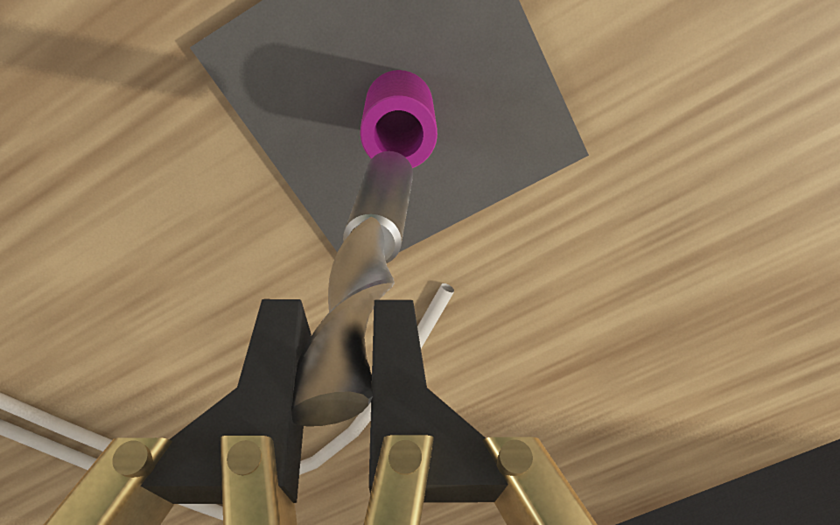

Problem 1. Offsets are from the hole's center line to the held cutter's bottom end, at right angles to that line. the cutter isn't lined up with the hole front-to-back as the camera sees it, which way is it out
back, away from the camera
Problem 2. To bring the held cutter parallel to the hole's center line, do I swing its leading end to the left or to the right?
left
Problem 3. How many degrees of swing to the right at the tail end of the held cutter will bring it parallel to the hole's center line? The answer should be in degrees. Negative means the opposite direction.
4
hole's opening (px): [398, 134]
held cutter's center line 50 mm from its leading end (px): [367, 260]
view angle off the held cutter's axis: 22°
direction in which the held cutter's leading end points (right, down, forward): [0.05, -0.49, 0.87]
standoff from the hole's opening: 15 mm
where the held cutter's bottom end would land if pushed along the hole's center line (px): [391, 153]
